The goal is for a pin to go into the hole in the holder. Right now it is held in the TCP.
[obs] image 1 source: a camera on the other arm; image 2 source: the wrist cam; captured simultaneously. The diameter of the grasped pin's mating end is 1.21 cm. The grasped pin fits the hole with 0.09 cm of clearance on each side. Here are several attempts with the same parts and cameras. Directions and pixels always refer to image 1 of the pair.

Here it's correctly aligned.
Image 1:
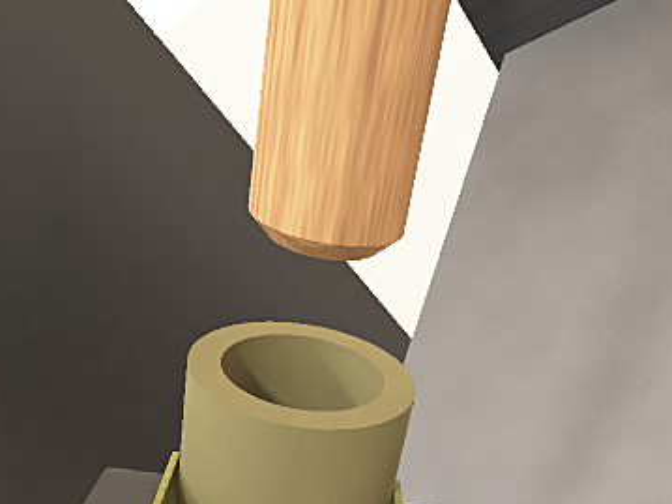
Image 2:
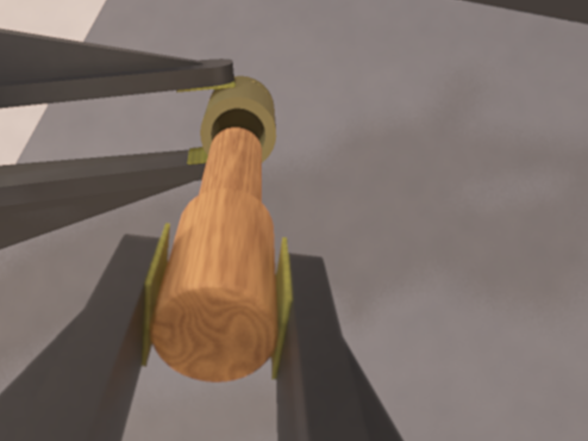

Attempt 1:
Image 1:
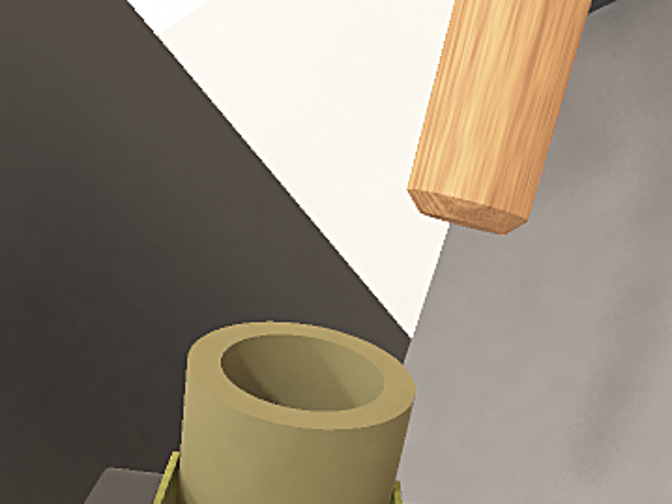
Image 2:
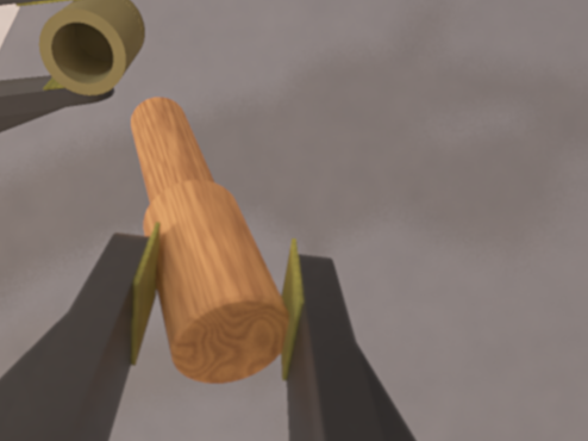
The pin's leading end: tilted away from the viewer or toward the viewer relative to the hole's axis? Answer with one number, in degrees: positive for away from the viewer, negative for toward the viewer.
-18
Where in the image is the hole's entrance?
(303, 370)

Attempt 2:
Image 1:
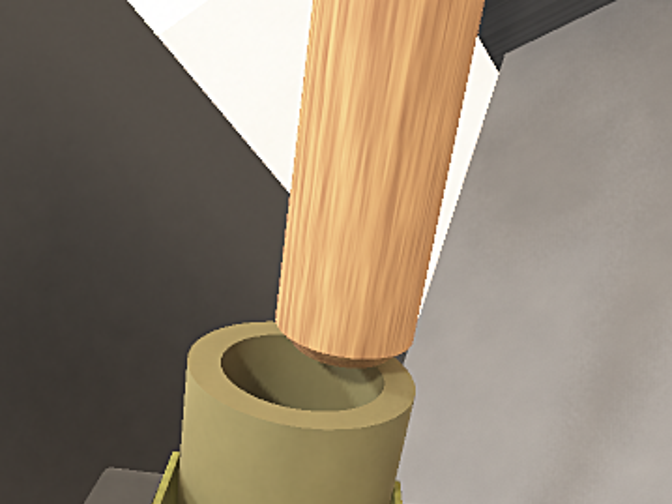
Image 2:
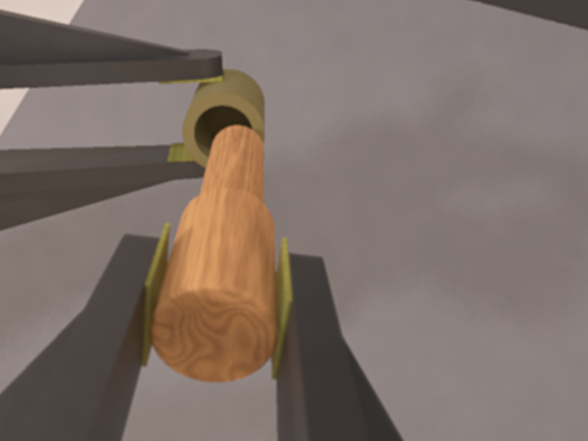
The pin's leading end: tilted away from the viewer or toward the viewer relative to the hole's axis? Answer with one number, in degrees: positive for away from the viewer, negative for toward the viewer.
0
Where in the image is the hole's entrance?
(303, 370)

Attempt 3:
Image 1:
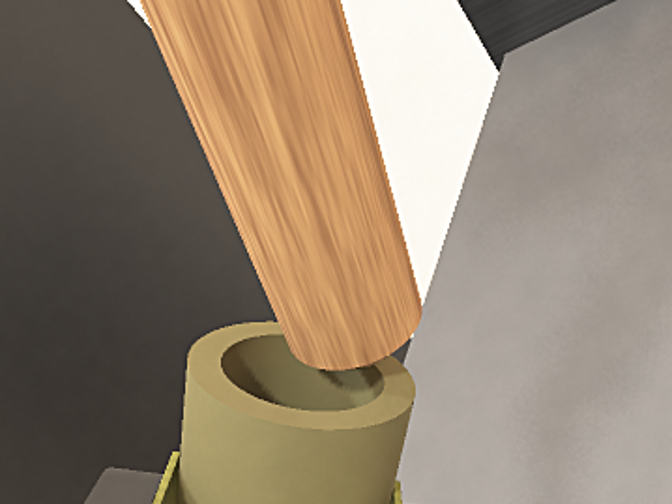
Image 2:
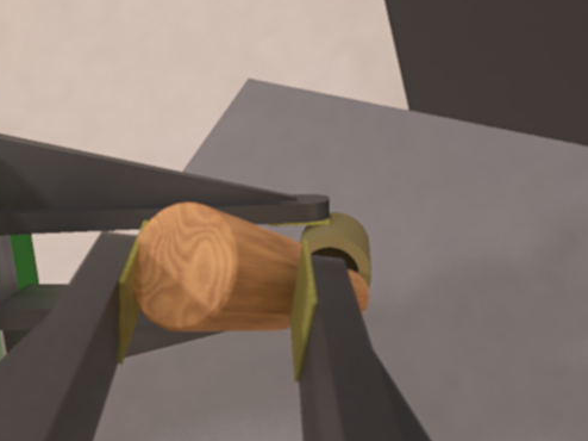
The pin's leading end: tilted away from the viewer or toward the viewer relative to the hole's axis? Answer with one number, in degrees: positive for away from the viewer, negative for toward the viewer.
19
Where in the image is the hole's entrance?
(303, 370)

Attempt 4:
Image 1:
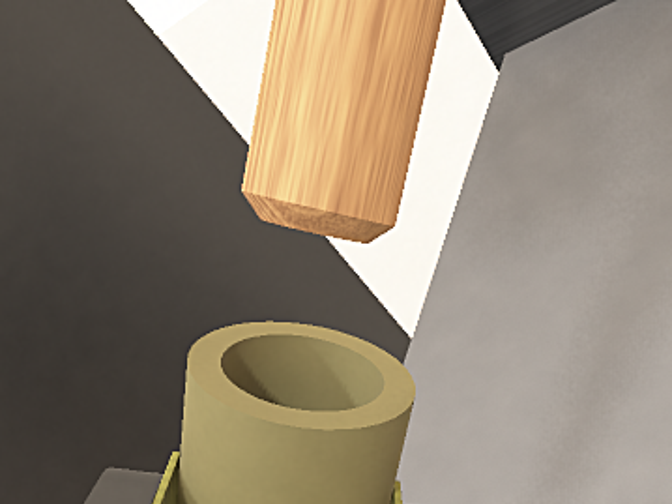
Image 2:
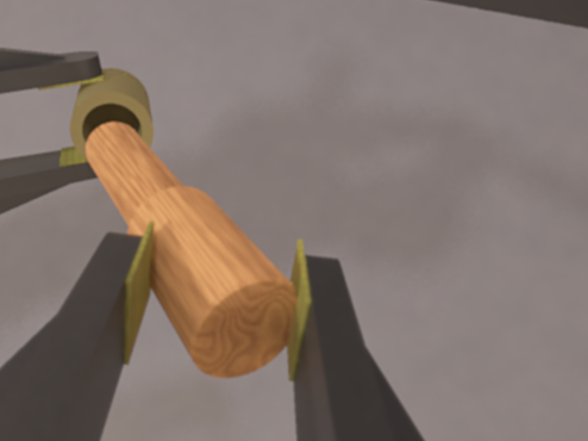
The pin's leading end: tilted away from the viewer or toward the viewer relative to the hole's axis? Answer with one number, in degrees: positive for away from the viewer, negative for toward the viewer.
-15
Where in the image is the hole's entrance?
(303, 370)

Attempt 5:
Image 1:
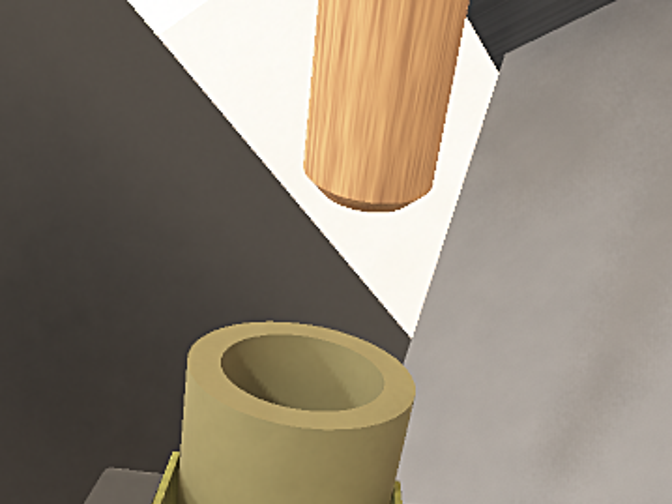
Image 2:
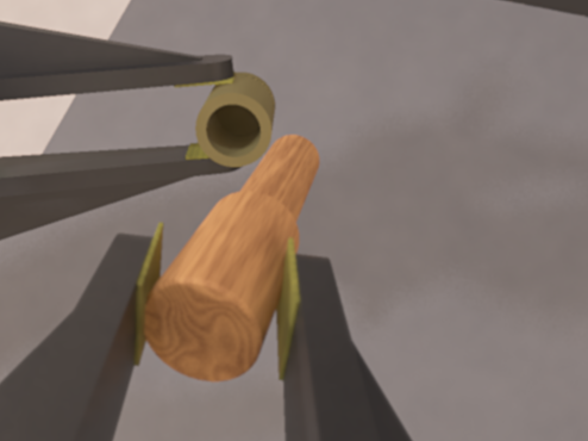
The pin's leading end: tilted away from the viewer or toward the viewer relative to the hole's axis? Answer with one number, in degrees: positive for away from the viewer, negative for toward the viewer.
10
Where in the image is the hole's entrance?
(303, 370)
